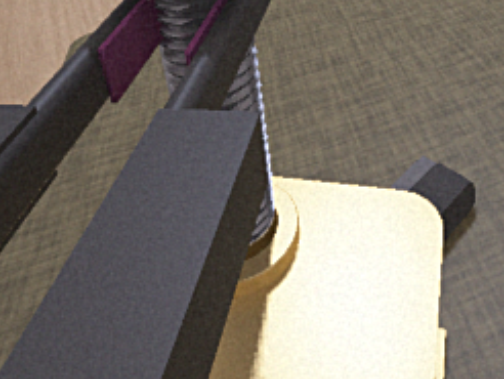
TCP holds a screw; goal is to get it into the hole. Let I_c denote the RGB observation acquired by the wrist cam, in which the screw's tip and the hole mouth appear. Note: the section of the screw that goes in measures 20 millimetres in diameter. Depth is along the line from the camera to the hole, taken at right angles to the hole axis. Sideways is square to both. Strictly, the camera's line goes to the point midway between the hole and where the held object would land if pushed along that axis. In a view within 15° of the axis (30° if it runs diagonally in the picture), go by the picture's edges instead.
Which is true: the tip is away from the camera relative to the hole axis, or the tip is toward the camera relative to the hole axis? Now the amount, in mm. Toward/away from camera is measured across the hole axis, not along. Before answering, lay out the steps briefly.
Tip at (237, 218), hole at (238, 226)
Gap along the axis ≈ 3.2 mm
Pushed straight in, it lands at (238, 227)
Its miss has a component of 0.8 px toward the camera
Scale that way ≈ 3.16 px/mm
Offset = 0.8 / 3.16 = 0.3 mm
=> toward, 0.3 mm

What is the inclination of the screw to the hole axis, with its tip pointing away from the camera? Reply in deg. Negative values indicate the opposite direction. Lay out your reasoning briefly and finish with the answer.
If it were straight, the screw would be seen about 41° from end-on
It's seen about 41° from end-on
Its tail end leans 41 - 41 = 0°
=> 0

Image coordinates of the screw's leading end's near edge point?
(241, 248)

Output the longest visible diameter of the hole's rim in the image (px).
86 px

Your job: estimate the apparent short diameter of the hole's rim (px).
64 px

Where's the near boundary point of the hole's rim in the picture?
(243, 261)

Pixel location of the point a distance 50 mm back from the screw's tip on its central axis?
(211, 60)
